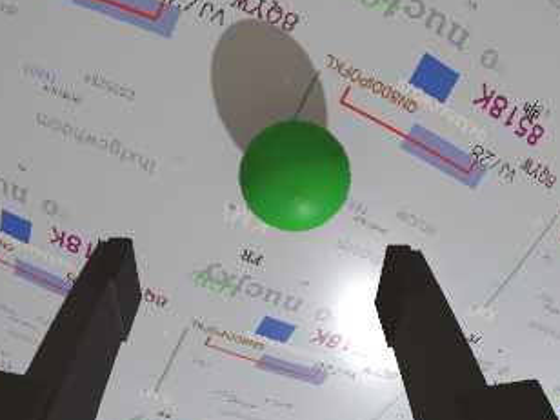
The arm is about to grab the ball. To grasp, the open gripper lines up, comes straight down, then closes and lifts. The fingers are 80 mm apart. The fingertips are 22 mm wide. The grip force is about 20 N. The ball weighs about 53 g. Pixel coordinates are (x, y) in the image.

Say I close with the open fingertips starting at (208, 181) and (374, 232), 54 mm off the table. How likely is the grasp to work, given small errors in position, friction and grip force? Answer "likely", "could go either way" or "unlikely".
unlikely
